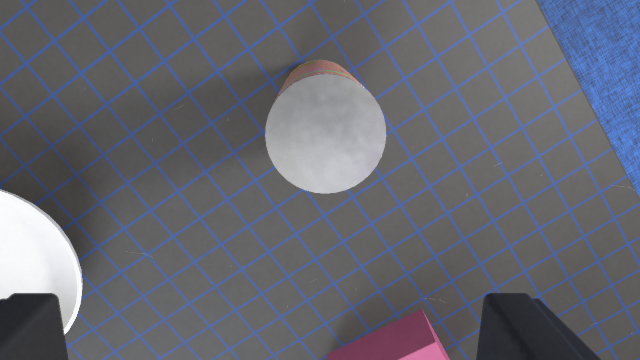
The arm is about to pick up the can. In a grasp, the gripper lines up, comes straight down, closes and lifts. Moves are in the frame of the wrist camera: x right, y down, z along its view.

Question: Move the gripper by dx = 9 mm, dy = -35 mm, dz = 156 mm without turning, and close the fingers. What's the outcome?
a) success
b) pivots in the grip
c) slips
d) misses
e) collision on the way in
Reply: c
